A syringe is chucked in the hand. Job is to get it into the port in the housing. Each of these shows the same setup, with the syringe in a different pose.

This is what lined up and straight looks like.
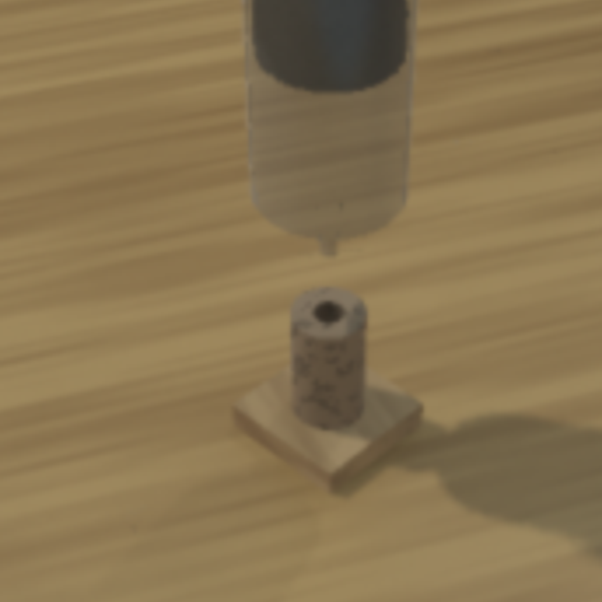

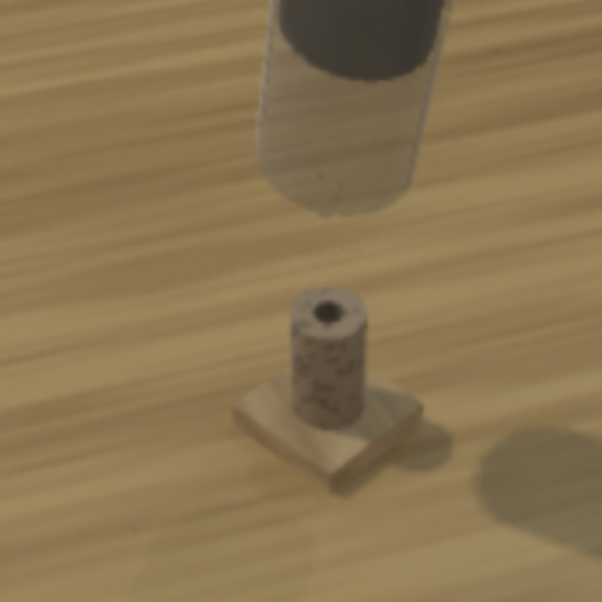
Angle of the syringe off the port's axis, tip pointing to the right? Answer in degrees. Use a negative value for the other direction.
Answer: -6.7

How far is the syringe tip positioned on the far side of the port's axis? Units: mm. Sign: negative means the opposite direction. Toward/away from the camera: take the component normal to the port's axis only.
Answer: 0
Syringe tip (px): (326, 211)
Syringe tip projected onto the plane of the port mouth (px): (325, 311)

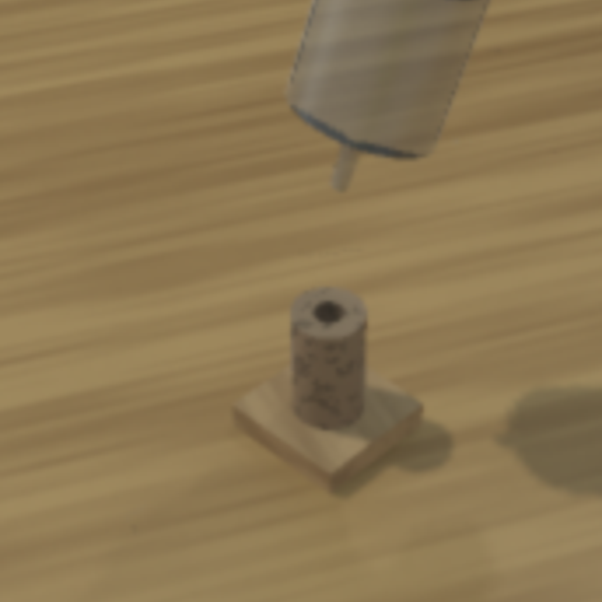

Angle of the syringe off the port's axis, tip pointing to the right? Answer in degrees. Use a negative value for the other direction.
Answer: -17.1

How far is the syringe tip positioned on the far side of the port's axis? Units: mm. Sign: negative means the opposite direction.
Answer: 5
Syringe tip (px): (338, 187)
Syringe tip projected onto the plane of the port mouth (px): (337, 292)

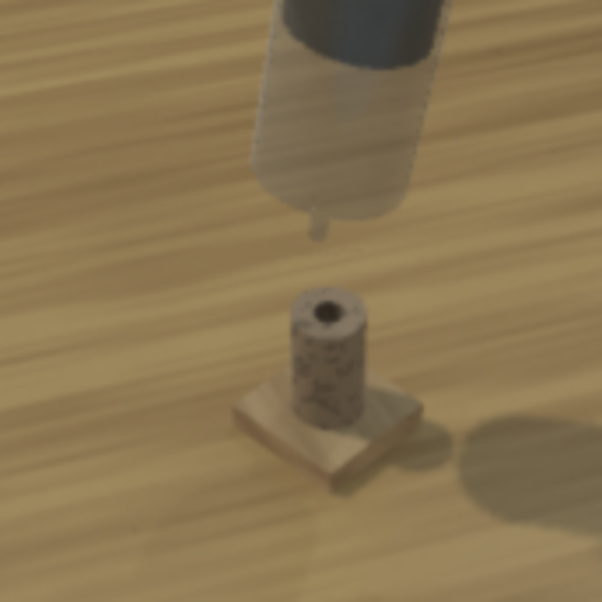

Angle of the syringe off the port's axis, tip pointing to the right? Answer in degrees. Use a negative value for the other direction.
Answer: -9.3

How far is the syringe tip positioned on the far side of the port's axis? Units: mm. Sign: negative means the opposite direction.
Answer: -1
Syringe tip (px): (317, 236)
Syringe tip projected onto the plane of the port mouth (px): (317, 314)

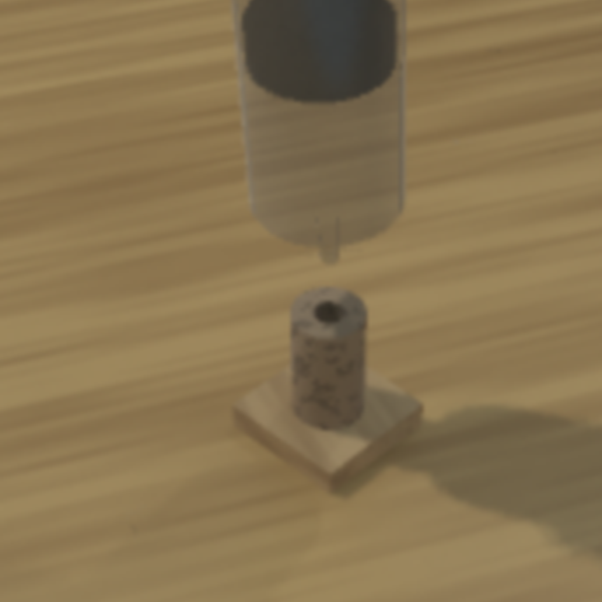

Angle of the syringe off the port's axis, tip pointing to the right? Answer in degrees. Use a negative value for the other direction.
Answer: 2.3

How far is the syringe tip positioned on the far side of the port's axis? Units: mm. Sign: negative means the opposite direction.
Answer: 1
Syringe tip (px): (330, 258)
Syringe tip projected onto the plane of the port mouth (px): (329, 306)
